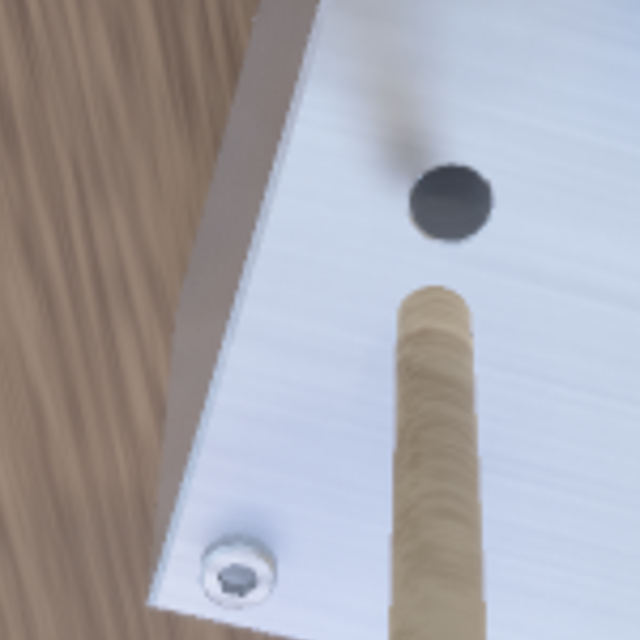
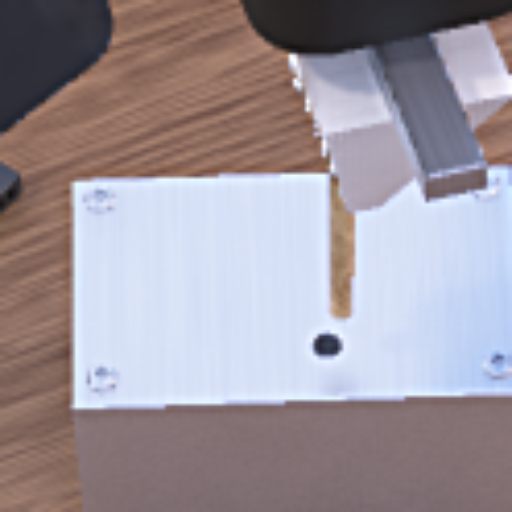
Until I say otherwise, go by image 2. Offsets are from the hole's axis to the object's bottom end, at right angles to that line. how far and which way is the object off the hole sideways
2.5 mm right
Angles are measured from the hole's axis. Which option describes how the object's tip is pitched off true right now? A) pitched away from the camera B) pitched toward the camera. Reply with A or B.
A
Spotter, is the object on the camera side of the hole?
Yes
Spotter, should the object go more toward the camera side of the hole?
No
